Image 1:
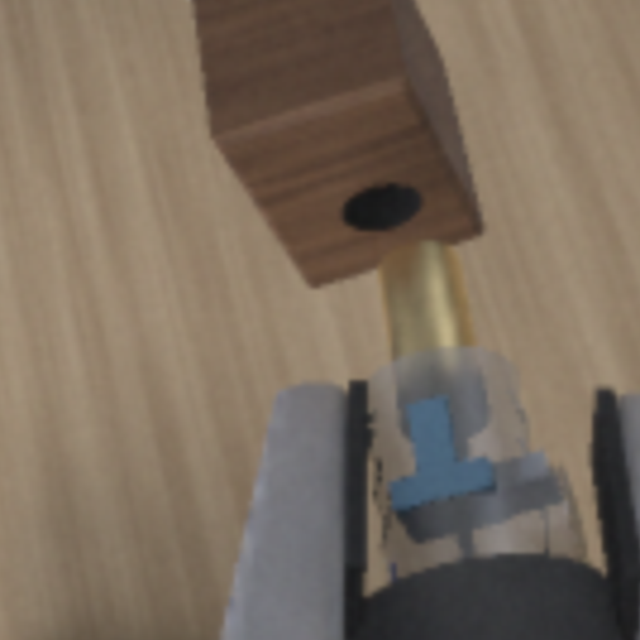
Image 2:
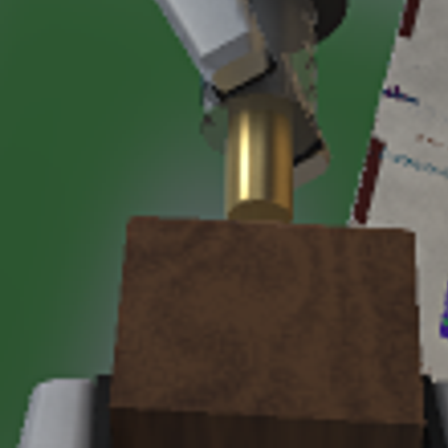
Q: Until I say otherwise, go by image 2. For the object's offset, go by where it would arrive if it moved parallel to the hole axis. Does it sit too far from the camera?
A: Yes.
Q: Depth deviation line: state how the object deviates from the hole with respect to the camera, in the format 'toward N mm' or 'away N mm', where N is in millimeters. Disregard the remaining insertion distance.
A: away 2.8 mm
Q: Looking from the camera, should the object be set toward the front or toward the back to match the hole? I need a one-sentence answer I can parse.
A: It should be set toward the front.
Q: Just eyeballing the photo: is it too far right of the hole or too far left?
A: It's too far left.
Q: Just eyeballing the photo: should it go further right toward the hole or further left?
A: It should go further right.
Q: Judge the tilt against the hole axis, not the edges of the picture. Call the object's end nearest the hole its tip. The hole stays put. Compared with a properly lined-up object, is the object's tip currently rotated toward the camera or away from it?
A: The tip is rotated 2.1° away from the camera.
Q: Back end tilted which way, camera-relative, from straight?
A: Toward the camera.
